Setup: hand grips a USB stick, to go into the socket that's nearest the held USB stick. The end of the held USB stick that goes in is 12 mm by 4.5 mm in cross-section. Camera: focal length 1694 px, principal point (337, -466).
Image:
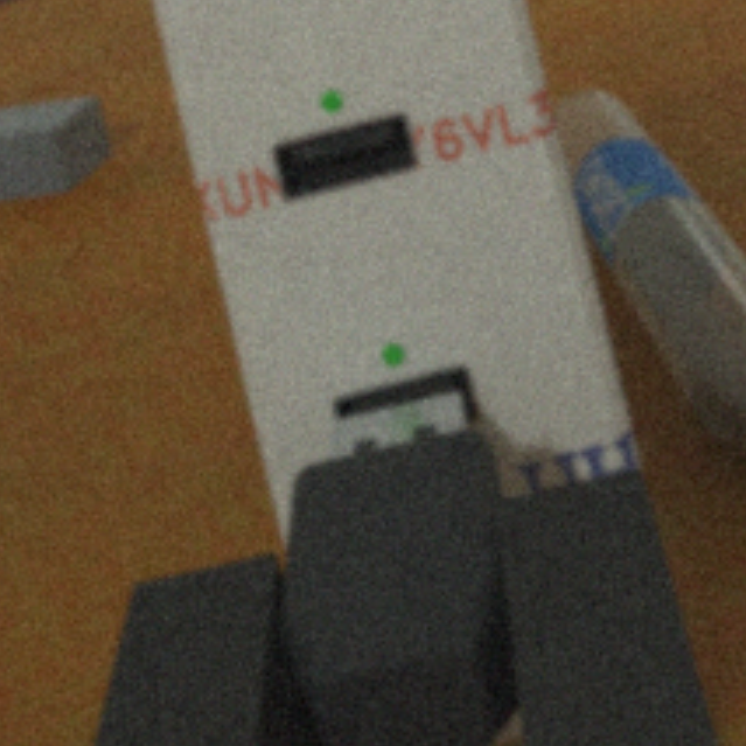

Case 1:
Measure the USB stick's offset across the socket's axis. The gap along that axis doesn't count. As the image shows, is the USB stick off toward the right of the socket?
No
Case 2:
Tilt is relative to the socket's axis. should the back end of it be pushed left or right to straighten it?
right
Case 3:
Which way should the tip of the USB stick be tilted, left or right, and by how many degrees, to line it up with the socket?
Left, 3 degrees
